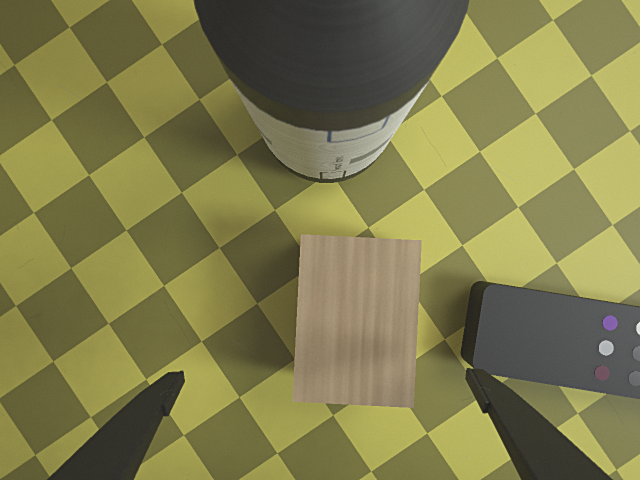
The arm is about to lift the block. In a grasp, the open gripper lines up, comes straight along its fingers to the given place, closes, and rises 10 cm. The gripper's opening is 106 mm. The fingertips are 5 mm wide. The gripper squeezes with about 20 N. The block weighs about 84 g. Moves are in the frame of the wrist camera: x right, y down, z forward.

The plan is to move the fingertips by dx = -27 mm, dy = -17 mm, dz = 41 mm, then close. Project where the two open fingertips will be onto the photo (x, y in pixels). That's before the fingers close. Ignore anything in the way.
[157, 311] and [378, 309]

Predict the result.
A finger hits the block on the way in.
